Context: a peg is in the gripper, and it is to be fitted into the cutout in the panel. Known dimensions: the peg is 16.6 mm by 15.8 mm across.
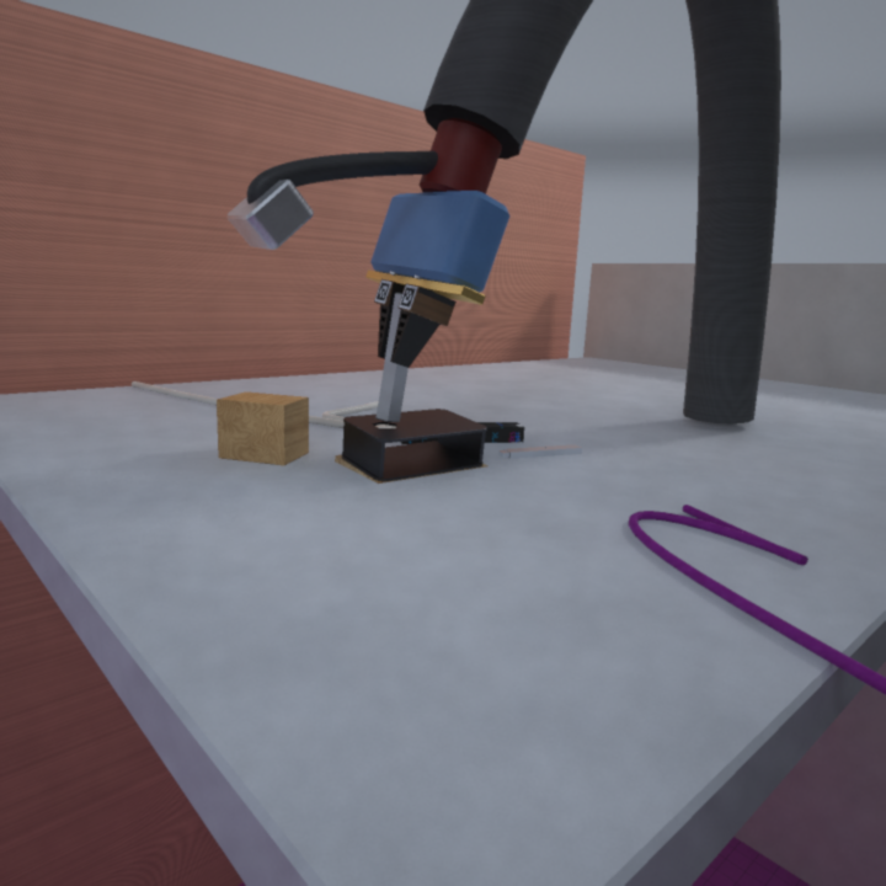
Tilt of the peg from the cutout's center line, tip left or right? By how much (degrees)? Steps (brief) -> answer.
Tip at (387, 419)
30 mm back along its center line: (394, 377)
If it were straight, that would be at (390, 377)
The difference has a component of 3.9 px right
At about 1.46 px/mm, that's 3.9 / 1.46 = 2.7 mm
Its tail end leans asin(2.7 / 30) = 5° that way, so its tip points left
Answer: Left, 5°

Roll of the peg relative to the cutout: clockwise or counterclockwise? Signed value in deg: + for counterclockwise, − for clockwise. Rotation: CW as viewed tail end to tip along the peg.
+22

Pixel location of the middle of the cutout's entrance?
(385, 425)

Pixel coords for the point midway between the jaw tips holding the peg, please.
(392, 362)

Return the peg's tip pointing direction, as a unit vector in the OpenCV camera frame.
[-0.17, 0.96, 0.21]

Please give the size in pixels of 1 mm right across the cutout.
1.4

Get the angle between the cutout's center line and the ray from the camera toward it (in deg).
74°

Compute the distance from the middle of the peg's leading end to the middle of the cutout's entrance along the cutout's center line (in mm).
3.9 mm

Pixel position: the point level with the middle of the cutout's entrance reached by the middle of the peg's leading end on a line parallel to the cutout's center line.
(387, 425)
